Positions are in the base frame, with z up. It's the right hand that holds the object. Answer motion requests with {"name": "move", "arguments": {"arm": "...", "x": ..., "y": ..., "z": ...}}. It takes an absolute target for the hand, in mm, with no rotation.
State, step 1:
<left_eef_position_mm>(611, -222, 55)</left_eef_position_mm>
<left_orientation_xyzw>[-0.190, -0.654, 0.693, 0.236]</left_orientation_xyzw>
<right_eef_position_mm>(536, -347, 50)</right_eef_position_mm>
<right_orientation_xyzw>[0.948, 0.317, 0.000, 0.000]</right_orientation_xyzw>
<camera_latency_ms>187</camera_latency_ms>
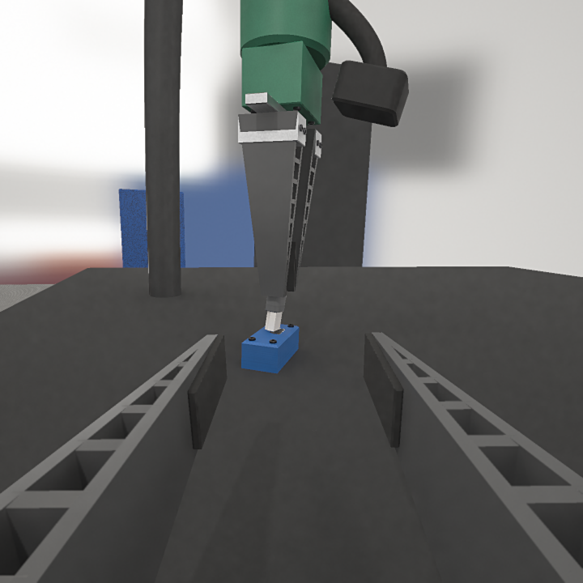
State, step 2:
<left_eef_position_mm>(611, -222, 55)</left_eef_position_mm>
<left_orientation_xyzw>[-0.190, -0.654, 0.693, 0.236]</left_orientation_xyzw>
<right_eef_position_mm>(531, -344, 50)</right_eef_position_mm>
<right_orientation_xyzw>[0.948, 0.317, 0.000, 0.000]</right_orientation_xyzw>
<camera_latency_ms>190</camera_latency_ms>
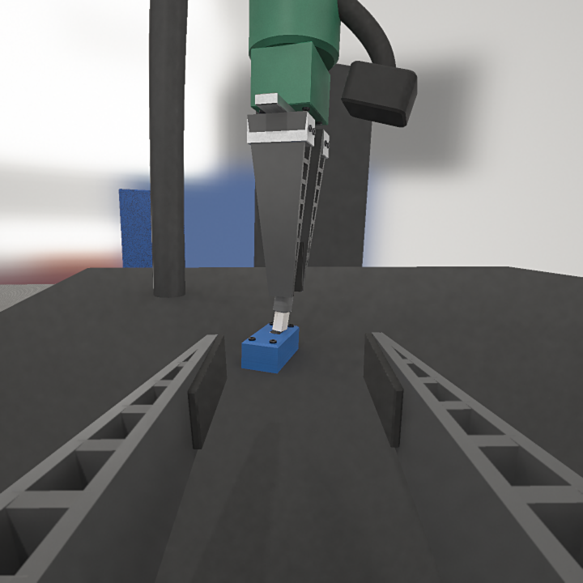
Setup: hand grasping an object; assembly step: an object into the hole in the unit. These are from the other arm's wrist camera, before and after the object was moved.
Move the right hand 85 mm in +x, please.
{"name": "move", "arguments": {"arm": "right", "x": 616, "y": -344, "z": 50}}
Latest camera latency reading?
190 ms
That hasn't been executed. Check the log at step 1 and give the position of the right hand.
(536, -347, 50)
